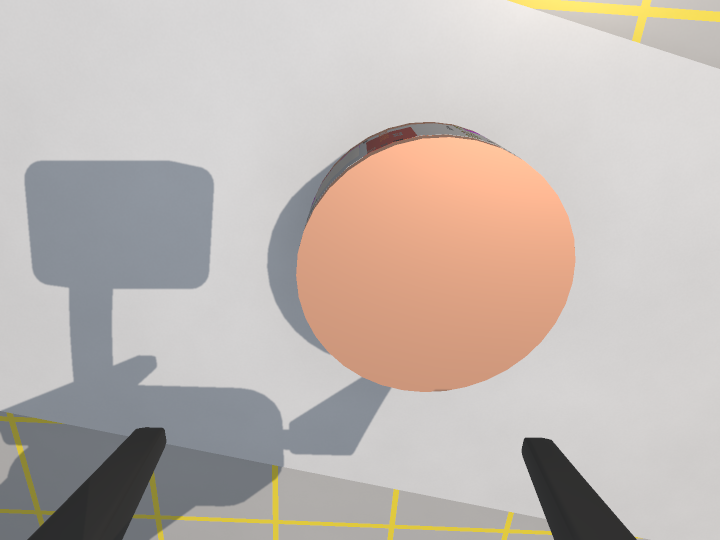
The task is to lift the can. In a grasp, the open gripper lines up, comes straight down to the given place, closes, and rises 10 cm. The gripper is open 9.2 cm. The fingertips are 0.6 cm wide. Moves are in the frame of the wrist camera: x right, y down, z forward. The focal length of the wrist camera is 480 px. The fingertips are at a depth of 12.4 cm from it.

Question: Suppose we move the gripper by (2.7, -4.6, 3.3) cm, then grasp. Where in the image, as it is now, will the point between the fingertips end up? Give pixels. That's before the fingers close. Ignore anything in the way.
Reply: (430, 264)

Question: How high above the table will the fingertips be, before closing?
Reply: 2.4 cm

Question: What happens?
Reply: It's held firmly, and lifts cleanly.

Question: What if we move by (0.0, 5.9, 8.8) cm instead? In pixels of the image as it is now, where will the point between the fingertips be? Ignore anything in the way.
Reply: (351, 502)

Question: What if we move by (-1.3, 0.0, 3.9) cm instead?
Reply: (309, 399)
